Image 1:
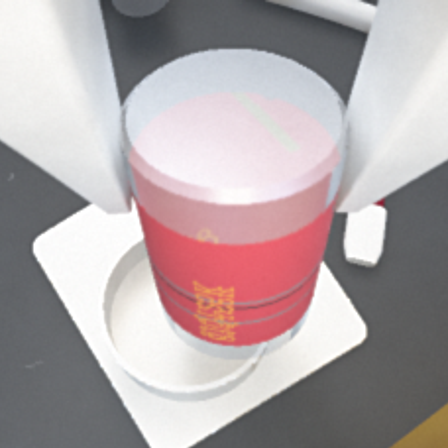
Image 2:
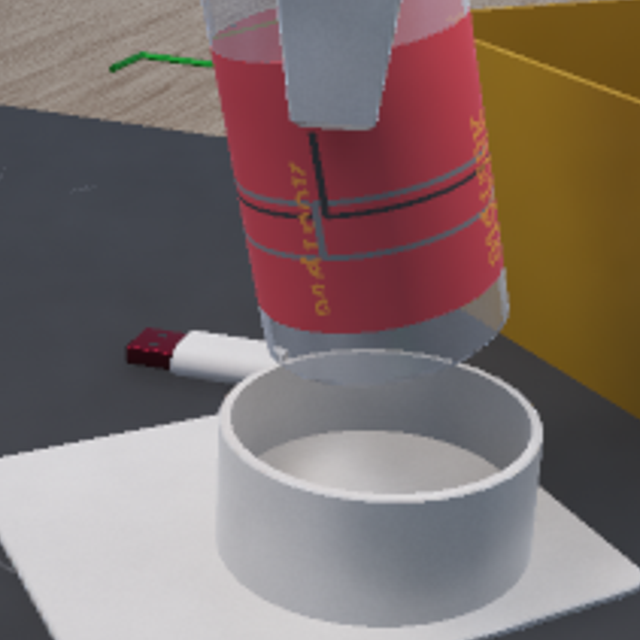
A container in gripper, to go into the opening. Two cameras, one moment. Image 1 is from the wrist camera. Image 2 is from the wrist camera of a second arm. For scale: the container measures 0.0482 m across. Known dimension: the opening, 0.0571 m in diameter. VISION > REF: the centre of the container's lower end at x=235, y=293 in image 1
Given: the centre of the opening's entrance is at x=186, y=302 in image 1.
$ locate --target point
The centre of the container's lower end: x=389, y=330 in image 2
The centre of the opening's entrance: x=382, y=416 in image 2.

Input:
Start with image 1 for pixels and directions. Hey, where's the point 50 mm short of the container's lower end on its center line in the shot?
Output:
x=235, y=194
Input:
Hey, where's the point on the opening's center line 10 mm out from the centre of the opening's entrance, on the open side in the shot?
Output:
x=185, y=293
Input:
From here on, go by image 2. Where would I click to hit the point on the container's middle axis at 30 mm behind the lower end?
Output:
x=366, y=190
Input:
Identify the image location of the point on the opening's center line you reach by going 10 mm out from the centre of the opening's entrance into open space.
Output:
x=385, y=368
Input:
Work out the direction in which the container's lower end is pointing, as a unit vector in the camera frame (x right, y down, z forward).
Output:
[0.13, 0.94, 0.31]
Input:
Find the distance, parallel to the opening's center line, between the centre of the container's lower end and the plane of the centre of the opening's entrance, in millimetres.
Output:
11 mm
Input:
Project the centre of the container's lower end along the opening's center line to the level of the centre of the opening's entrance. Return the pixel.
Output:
x=386, y=379
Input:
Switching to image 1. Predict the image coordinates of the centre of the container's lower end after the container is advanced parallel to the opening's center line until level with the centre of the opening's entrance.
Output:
x=234, y=302
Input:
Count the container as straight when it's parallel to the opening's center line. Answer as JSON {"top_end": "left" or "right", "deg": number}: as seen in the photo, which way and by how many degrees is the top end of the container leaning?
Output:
{"top_end": "left", "deg": 3}
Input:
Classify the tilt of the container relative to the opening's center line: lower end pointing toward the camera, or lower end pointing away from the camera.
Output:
toward
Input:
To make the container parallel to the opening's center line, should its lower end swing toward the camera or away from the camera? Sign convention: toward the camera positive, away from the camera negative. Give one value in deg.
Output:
-12
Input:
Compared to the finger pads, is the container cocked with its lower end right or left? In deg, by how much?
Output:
right, 2 deg
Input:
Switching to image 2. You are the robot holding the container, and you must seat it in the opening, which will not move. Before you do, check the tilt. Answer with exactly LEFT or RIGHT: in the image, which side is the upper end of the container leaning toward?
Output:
LEFT
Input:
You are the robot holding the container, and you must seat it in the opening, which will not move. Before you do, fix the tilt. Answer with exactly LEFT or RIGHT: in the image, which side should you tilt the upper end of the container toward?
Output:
RIGHT
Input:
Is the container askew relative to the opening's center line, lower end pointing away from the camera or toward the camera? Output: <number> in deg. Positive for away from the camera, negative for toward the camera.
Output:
+2
